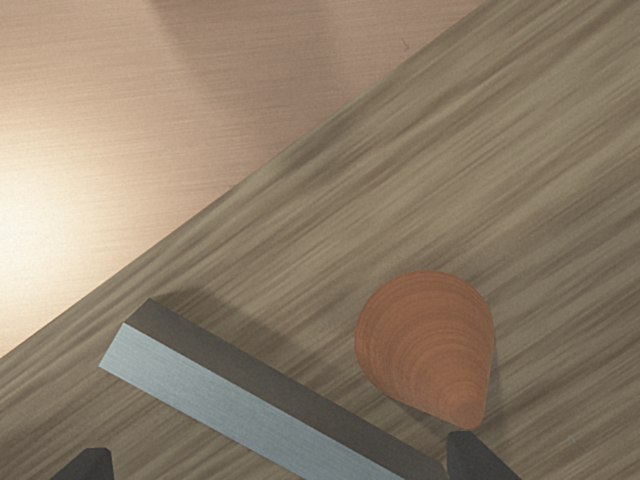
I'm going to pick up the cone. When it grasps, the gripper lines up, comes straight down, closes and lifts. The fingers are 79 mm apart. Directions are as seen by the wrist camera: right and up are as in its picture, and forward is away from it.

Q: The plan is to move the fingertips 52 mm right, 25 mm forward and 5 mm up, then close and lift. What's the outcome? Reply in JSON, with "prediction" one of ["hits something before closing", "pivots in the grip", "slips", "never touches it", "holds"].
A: {"prediction": "holds"}

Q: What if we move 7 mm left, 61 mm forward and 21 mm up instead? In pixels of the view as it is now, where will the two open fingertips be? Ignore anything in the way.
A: (157, 335) and (384, 325)
